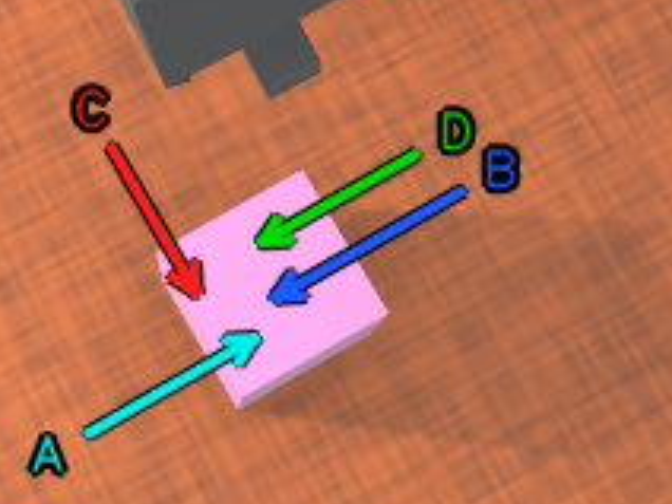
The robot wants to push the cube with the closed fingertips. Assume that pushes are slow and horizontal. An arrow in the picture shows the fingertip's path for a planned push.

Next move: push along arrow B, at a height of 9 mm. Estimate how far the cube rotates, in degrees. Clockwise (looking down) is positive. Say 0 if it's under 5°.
0
